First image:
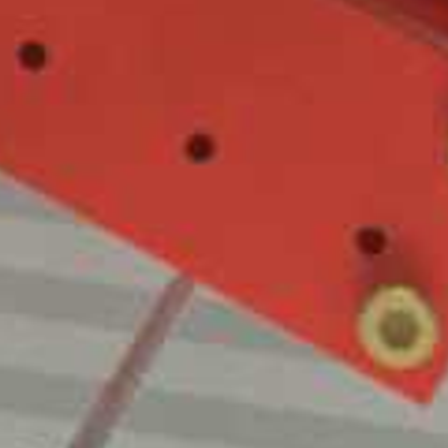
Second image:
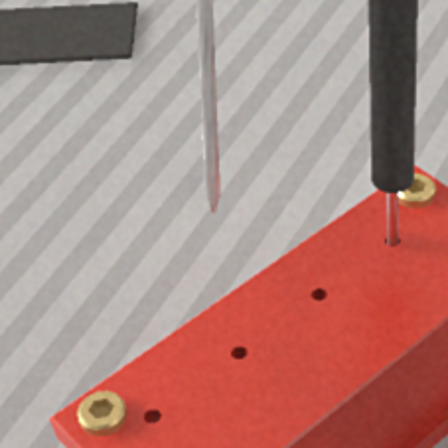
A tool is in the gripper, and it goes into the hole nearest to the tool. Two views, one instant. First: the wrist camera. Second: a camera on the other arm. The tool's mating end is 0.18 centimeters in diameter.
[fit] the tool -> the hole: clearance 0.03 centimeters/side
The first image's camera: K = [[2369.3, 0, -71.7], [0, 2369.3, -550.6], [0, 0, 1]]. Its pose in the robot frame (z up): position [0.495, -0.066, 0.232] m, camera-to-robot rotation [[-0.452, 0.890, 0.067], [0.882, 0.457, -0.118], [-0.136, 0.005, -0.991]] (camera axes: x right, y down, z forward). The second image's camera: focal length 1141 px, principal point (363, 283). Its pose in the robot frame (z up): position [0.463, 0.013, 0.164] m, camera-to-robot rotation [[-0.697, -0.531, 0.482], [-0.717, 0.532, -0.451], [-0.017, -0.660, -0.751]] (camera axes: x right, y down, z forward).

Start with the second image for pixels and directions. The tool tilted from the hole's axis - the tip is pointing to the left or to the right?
left
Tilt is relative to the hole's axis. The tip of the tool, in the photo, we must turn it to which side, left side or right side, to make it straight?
right
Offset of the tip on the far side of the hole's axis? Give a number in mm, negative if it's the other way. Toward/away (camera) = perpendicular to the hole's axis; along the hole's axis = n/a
0.2
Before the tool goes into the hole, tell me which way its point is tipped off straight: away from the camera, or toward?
Toward
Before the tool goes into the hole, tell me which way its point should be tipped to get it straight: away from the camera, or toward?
Away
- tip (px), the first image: (191, 272)
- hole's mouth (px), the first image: (200, 147)
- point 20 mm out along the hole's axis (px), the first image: (194, 226)
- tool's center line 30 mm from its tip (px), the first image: (94, 435)
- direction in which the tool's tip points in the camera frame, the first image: [0.30, 0.01, 0.95]
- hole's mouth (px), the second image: (239, 352)
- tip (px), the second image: (213, 213)
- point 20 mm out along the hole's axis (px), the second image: (224, 259)
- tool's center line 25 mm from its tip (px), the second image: (205, 34)
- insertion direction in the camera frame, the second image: [0.02, 0.66, 0.75]
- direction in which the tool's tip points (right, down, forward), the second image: [-0.05, 0.77, 0.64]
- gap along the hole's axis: 28.6 mm
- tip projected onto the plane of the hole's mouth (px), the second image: (236, 352)
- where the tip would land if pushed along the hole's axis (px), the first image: (200, 152)
